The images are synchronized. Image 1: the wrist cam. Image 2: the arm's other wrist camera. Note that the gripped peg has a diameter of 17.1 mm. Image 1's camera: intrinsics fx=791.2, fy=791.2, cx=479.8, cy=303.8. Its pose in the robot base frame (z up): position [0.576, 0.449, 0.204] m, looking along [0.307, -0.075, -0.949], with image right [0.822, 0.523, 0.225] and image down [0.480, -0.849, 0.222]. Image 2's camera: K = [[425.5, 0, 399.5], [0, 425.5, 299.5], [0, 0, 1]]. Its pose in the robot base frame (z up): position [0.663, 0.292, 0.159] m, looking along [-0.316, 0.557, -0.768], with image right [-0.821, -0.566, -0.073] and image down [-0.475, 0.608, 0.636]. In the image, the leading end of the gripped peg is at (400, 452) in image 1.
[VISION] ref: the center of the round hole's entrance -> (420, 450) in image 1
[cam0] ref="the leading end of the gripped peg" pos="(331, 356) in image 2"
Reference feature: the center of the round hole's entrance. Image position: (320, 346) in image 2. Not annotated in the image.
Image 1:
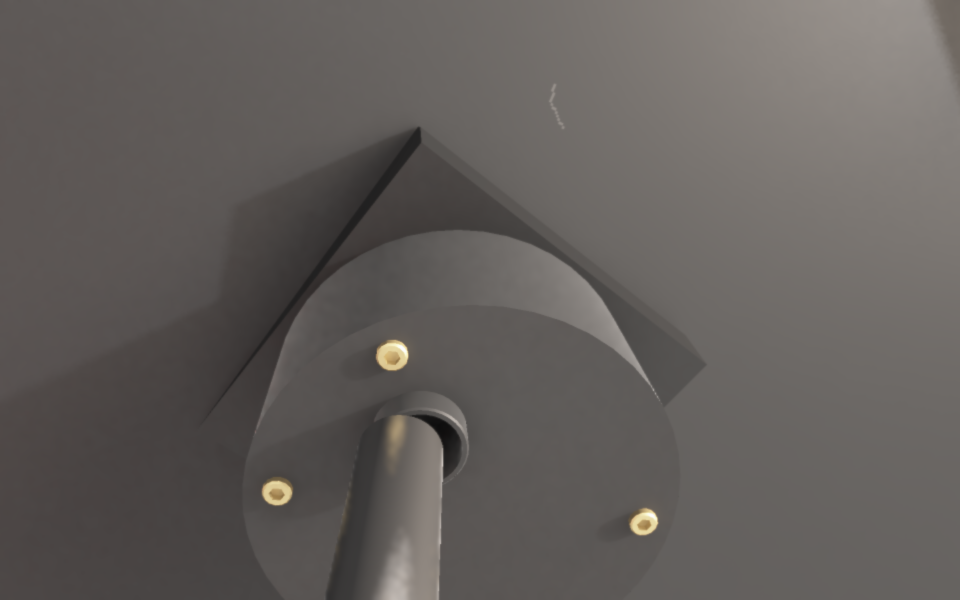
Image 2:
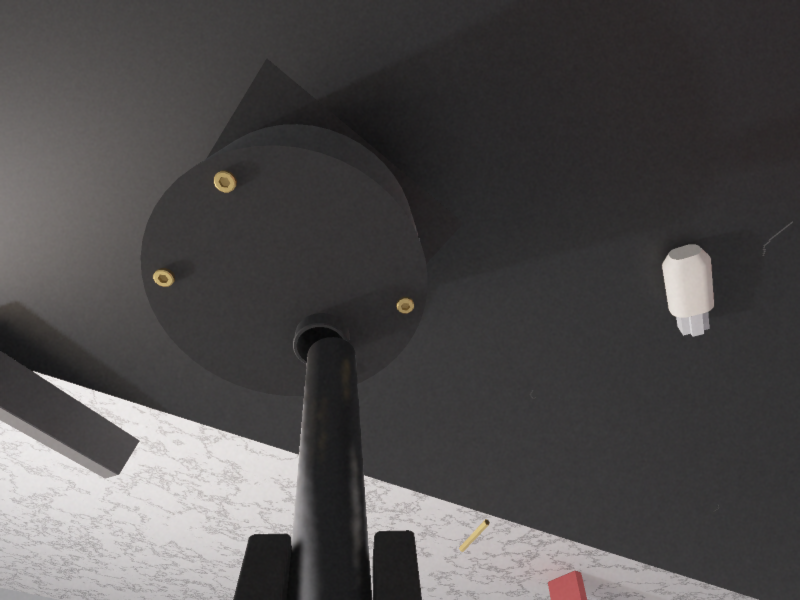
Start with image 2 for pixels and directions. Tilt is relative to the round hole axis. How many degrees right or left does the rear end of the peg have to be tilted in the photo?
4° left.
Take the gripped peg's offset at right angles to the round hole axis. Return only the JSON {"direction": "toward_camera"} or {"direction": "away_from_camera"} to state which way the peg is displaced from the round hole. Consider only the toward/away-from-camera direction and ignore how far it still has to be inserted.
{"direction": "away_from_camera"}
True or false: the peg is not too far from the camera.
False
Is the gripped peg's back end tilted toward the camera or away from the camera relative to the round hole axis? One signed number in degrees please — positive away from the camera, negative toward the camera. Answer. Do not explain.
1
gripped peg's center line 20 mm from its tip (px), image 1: (392, 514)
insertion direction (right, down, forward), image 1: [-0.08, -0.40, 0.91]
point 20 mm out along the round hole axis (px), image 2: (315, 383)
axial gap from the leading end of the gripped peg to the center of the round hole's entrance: 3.3 mm
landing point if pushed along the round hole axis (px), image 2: (332, 351)
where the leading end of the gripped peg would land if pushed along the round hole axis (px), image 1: (400, 443)
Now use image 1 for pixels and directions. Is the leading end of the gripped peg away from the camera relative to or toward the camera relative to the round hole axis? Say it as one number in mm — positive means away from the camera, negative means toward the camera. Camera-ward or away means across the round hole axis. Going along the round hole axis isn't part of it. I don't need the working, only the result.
-1.9
